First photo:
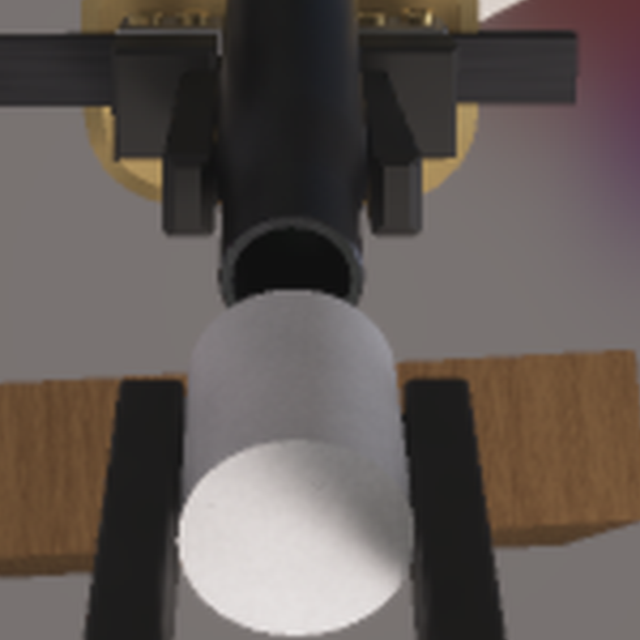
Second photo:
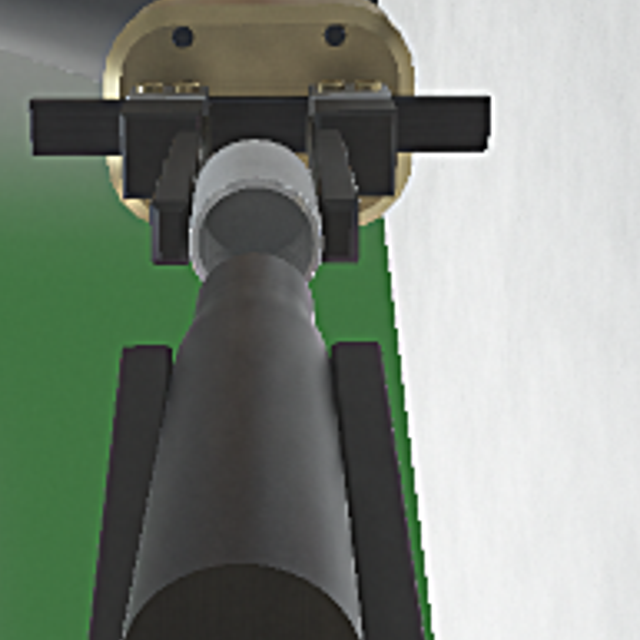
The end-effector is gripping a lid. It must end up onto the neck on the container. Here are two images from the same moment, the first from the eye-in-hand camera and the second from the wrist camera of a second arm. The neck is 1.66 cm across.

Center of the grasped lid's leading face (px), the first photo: [291, 380]
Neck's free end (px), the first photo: [291, 280]
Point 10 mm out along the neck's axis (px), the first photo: [291, 325]
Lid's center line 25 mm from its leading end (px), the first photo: [296, 522]
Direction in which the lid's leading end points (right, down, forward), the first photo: [-0.02, -0.47, 0.88]
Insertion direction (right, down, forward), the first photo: [0.00, -0.50, 0.87]
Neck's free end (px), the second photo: [254, 308]
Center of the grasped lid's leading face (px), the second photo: [255, 244]
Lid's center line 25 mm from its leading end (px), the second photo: [254, 203]
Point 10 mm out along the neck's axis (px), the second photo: [255, 288]
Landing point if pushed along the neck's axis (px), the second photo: [254, 290]
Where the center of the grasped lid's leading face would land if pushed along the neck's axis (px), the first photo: [291, 258]
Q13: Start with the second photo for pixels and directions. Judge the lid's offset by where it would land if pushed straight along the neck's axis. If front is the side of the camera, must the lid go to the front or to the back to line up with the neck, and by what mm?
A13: To the back, 2.8 mm.
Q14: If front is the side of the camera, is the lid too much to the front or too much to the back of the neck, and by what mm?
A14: Too much to the front, 2.8 mm.
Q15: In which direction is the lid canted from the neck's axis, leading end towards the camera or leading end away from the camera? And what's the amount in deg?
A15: Away, 2 degrees
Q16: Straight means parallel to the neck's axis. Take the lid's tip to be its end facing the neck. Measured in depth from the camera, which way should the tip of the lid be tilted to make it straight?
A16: Toward the camera
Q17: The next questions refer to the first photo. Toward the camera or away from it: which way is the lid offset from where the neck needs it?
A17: Toward
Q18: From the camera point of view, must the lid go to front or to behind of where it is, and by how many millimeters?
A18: To behind, 2.8 mm
